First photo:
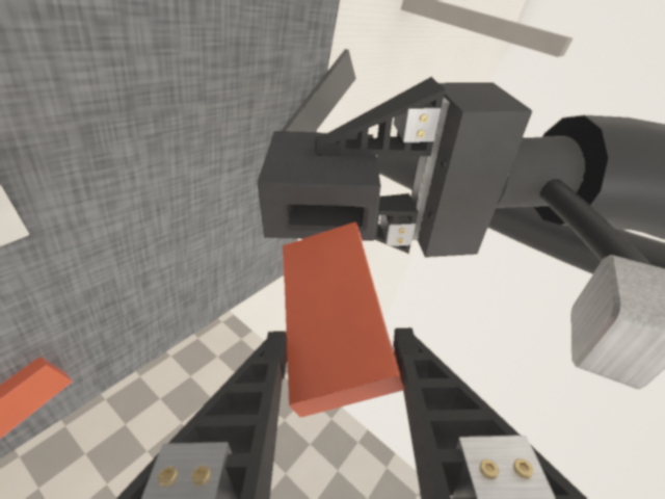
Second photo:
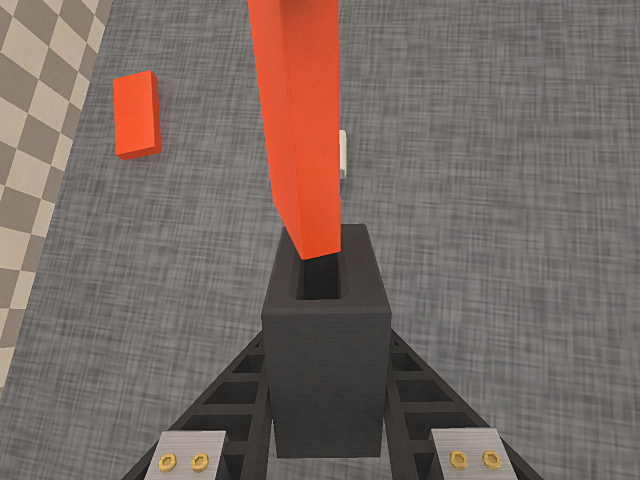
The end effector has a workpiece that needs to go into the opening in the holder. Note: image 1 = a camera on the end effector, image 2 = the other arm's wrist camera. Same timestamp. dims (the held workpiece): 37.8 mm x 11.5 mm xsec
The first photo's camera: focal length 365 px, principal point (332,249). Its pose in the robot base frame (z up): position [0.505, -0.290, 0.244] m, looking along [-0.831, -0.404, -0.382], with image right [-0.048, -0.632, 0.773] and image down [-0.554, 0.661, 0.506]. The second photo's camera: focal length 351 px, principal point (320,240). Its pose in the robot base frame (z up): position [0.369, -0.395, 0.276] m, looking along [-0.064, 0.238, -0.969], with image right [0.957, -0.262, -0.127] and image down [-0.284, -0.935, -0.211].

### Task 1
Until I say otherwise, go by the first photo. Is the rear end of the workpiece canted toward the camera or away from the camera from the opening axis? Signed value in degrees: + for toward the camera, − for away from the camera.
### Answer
-1
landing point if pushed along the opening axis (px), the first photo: (323,225)

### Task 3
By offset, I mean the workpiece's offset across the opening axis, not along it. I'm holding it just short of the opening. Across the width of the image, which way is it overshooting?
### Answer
To the left.

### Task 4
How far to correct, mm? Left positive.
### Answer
-1 mm
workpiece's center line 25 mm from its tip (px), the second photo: (297,146)
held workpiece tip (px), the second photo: (303,223)
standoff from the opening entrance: 1.3 cm

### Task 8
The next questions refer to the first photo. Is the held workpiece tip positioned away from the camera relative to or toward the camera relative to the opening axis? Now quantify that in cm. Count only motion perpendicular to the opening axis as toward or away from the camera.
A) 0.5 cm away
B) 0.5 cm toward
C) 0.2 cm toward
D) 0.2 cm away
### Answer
A
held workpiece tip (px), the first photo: (322,242)
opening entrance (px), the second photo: (319,261)
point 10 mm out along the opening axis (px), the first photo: (324,230)

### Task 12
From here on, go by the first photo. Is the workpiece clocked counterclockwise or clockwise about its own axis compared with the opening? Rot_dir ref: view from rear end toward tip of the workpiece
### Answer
counterclockwise

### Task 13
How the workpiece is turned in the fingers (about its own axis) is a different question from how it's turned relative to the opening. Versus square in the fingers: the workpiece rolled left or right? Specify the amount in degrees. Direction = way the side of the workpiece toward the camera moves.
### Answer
15° left
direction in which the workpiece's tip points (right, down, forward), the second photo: [0.04, 0.83, 0.55]
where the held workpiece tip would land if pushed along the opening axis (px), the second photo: (304,260)
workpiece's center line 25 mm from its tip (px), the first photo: (328,279)
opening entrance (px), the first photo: (325,218)

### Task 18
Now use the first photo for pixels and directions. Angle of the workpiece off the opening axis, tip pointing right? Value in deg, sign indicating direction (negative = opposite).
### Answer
-8

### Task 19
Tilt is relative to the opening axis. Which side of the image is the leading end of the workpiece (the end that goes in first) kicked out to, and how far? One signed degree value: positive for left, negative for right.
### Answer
8°
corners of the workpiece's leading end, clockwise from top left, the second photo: (272,201), (303,195), (341,251), (302,260)
